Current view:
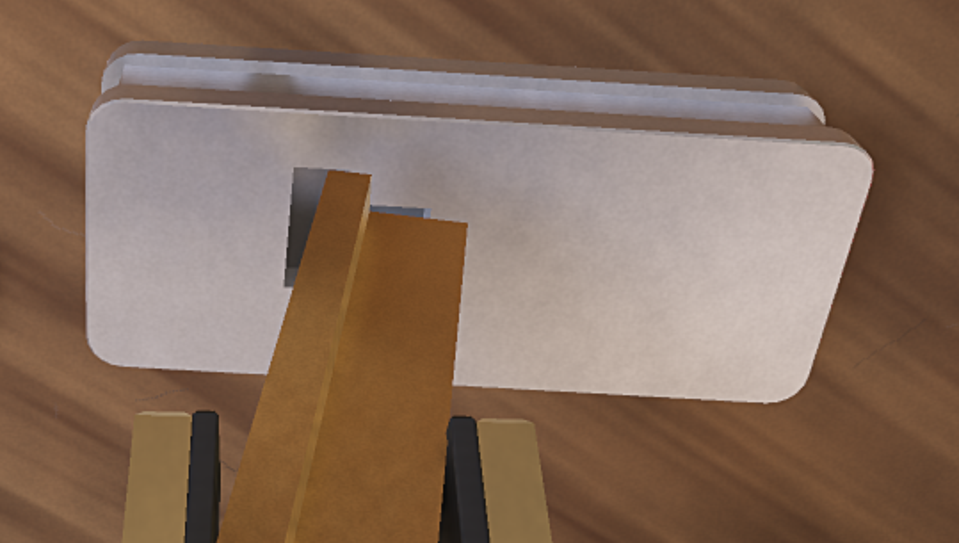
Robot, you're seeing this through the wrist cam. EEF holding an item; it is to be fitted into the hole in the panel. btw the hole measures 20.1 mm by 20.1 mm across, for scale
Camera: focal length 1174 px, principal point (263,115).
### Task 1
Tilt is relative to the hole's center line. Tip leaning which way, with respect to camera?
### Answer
Toward the camera.
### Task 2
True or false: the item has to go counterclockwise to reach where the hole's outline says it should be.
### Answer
False.
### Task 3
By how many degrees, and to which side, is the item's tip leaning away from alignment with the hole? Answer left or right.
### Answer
11 degrees, right
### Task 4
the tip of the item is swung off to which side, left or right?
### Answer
right
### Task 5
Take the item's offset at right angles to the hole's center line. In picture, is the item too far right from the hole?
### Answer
Yes
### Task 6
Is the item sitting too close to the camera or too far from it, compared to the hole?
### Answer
Too close
